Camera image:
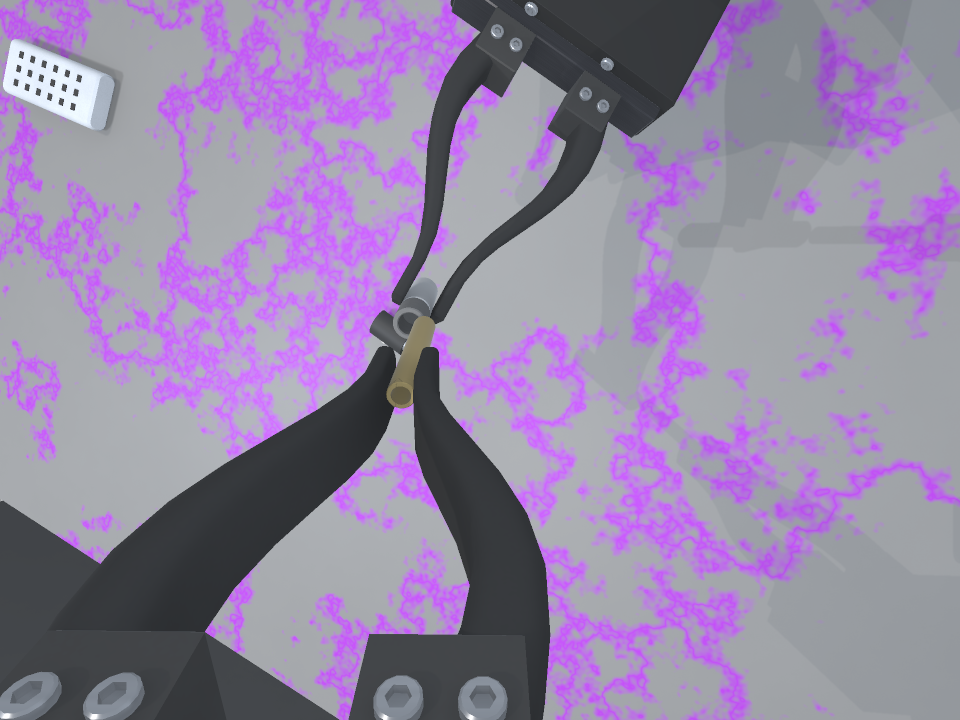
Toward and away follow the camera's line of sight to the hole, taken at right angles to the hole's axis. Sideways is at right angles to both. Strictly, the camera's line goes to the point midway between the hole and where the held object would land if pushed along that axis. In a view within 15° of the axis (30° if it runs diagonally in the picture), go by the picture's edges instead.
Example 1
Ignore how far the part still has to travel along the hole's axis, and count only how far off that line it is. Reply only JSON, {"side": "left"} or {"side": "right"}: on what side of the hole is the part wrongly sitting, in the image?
{"side": "right"}
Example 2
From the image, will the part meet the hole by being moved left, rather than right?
Yes
